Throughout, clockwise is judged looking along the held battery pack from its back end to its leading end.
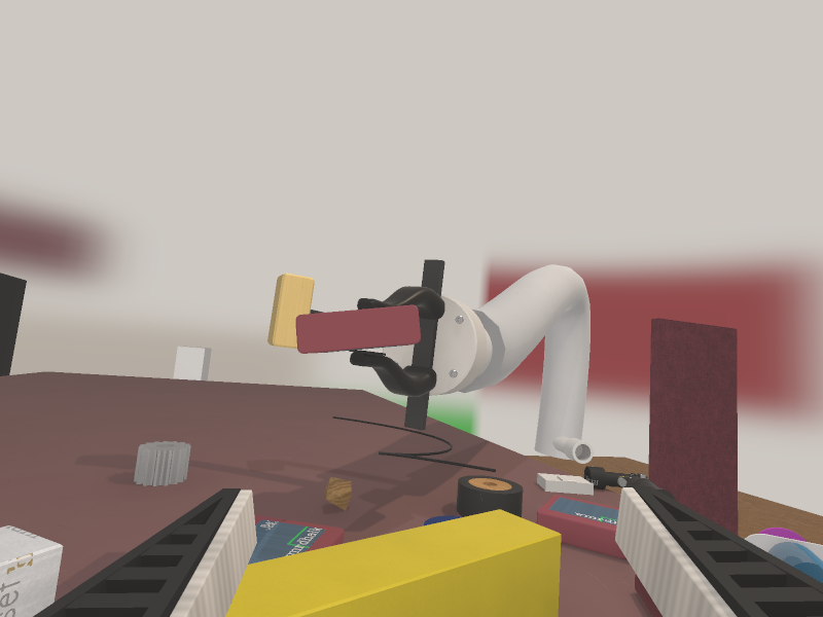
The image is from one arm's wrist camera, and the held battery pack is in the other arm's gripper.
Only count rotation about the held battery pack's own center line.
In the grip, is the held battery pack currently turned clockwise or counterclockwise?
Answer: clockwise
